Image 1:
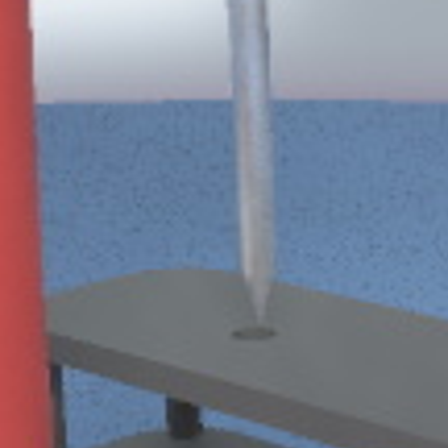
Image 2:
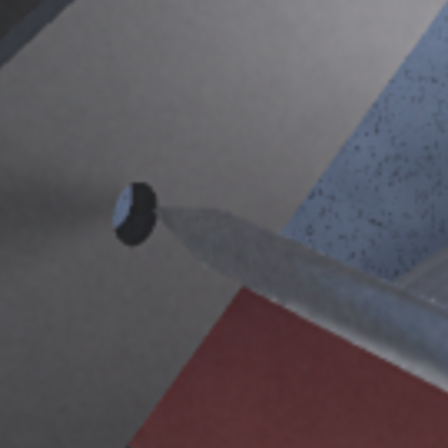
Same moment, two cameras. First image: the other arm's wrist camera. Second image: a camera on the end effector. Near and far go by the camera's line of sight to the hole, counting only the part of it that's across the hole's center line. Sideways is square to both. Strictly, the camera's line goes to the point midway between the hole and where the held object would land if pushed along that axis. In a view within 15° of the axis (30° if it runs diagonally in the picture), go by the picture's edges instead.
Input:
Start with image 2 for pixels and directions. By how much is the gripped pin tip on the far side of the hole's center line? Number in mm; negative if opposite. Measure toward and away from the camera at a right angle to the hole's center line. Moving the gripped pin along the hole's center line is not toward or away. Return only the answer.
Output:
+1
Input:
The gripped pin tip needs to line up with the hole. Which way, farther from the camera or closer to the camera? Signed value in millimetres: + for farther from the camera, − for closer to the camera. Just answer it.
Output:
-1
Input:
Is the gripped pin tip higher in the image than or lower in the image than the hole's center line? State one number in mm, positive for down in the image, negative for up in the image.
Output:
-1
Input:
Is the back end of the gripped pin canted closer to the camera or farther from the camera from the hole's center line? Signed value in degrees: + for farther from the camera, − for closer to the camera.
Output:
0
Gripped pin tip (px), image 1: (259, 322)
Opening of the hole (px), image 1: (253, 334)
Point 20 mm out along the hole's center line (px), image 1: (247, 171)
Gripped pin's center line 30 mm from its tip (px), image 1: (250, 73)
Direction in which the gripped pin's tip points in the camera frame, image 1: [0.06, 0.90, 0.43]
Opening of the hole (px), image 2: (136, 213)
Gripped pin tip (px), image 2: (157, 210)
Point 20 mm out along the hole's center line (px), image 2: (309, 299)
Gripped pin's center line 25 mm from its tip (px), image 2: (396, 324)
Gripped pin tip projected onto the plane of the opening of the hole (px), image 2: (145, 204)
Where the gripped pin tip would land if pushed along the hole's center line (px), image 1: (260, 336)
